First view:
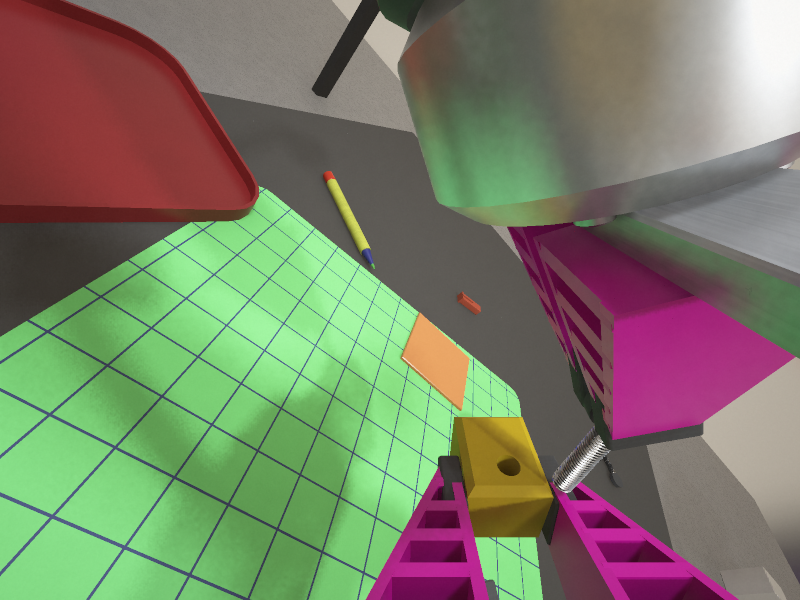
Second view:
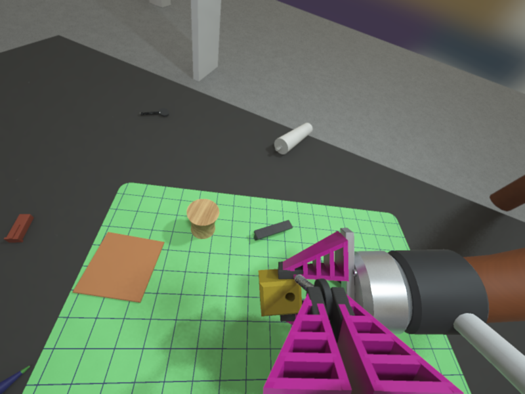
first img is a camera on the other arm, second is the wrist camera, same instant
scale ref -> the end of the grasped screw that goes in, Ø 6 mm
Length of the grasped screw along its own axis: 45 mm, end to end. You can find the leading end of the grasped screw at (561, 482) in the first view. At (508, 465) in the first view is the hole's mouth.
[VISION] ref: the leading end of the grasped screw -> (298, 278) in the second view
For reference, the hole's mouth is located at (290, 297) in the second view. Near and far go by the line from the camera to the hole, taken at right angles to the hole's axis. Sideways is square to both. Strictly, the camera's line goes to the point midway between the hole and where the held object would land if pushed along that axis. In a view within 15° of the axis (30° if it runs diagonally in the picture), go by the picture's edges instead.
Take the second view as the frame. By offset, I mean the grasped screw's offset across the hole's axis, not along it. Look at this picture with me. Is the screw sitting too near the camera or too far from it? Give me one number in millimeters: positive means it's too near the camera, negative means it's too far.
+10.7 mm
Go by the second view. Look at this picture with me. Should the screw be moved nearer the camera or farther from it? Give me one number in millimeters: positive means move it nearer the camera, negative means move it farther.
-10.7 mm
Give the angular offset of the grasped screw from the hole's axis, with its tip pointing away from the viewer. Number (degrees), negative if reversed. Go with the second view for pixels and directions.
5
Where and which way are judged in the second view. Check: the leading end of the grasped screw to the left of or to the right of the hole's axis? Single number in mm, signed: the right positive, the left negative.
10.3
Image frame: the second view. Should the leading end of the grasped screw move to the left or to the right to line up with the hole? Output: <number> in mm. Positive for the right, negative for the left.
-10.3
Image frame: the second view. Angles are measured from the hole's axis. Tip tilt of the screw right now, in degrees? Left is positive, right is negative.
+10°
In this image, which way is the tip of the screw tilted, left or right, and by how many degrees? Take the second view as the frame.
Left, 10 degrees
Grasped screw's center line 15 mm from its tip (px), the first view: (586, 455)
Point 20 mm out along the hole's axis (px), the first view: (519, 419)
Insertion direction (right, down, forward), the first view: [0.00, 0.87, 0.50]
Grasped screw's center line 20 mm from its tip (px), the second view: (309, 288)
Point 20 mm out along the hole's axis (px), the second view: (295, 314)
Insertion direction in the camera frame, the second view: [-0.06, -0.08, 1.00]
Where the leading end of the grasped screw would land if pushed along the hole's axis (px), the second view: (298, 277)
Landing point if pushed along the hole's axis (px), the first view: (561, 484)
